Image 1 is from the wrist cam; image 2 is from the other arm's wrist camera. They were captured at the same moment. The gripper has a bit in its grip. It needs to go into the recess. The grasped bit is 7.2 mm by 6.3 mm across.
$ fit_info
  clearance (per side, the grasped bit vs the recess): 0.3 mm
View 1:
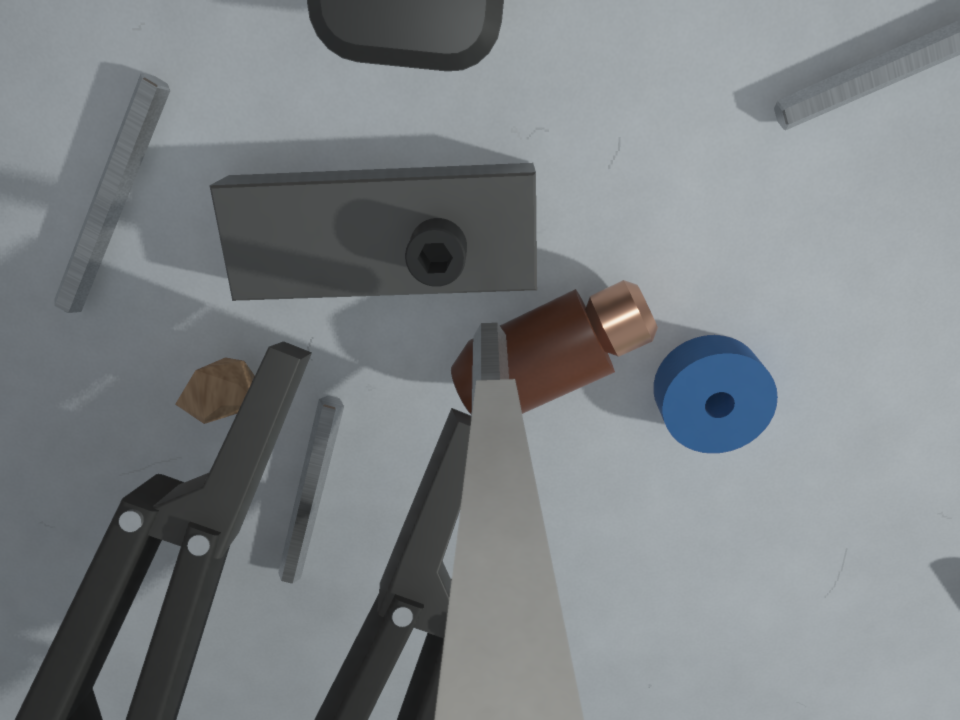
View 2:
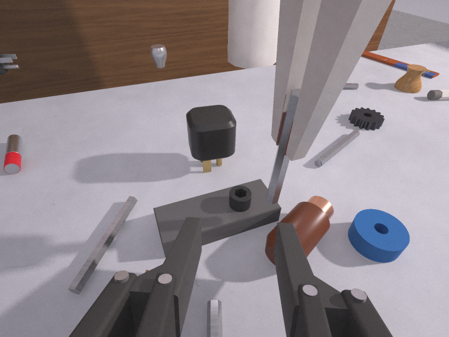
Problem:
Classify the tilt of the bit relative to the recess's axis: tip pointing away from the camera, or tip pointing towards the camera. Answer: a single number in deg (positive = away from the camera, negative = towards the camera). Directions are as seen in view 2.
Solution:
2
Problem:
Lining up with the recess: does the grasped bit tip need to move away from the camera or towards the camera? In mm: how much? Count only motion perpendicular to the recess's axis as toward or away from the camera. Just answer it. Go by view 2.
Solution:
7.7 mm away
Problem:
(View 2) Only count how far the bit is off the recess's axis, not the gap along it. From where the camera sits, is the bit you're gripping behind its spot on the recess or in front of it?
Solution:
In front
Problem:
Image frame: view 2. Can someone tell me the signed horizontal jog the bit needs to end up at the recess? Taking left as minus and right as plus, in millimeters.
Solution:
-18.3 mm
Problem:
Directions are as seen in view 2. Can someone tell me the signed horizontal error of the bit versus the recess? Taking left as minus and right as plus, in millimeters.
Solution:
+18.3 mm
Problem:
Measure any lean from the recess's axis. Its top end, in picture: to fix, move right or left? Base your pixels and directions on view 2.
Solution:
left
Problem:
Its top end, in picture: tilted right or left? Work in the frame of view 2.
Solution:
right
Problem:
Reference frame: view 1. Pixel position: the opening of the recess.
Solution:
[435, 258]
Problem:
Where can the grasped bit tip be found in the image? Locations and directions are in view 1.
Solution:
[489, 334]
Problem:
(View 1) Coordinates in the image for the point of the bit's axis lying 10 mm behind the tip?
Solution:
[490, 355]
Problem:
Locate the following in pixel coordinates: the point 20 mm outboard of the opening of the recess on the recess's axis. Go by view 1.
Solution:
[427, 287]
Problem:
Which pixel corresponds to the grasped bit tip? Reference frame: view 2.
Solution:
[271, 199]
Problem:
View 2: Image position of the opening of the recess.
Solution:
[240, 193]
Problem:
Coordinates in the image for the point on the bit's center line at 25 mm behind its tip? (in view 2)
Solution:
[280, 166]
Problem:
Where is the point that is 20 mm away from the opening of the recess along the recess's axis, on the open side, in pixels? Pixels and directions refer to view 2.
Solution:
[242, 168]
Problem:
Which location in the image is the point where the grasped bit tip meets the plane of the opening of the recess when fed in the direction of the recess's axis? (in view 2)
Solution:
[270, 207]
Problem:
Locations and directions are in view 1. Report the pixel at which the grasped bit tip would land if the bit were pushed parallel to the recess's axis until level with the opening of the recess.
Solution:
[489, 324]
